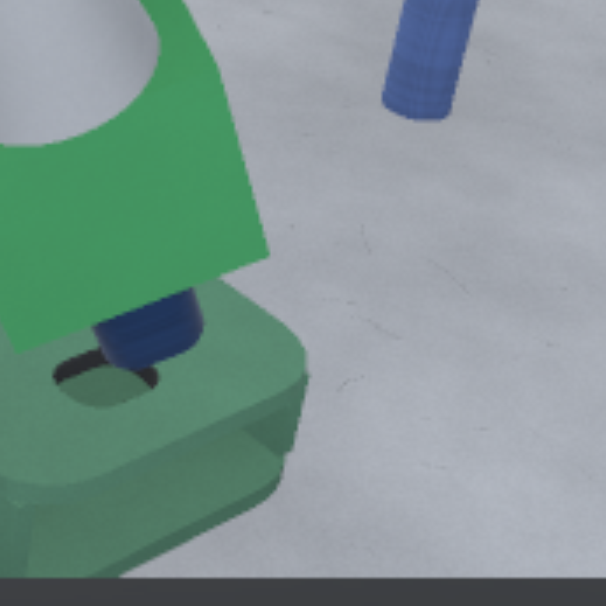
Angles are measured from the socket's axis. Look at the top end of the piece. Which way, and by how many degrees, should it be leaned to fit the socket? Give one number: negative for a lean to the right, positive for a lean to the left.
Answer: -19°
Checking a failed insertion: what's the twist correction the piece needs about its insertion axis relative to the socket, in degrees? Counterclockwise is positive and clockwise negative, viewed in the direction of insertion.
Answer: 25°
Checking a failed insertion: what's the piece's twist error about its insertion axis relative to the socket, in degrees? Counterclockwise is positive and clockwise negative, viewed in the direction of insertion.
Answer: -25°
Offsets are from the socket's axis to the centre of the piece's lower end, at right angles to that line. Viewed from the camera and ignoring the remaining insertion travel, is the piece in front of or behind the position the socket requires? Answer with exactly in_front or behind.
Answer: in_front
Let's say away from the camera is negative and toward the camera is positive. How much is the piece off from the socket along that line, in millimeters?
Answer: +7 mm
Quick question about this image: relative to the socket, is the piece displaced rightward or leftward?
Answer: It's displaced rightward.
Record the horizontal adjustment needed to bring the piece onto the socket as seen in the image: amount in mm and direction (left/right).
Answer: 5 mm left
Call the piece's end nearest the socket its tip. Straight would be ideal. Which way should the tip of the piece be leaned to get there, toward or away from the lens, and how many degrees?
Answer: Toward the lens, 20°
